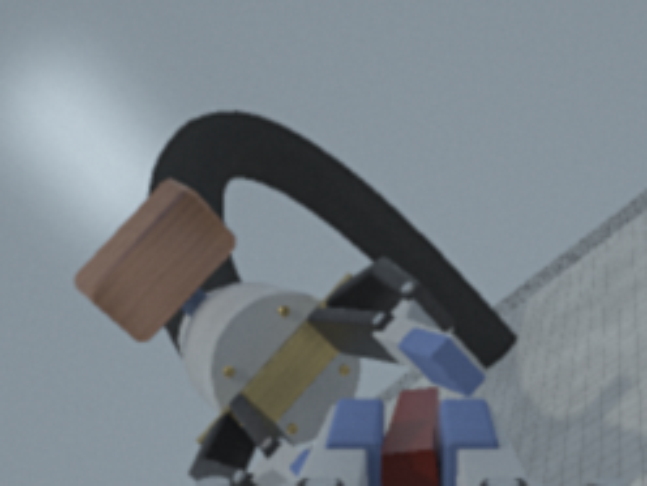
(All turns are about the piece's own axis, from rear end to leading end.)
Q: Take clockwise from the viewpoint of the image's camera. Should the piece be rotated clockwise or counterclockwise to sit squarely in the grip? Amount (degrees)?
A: Clockwise, 7 deg
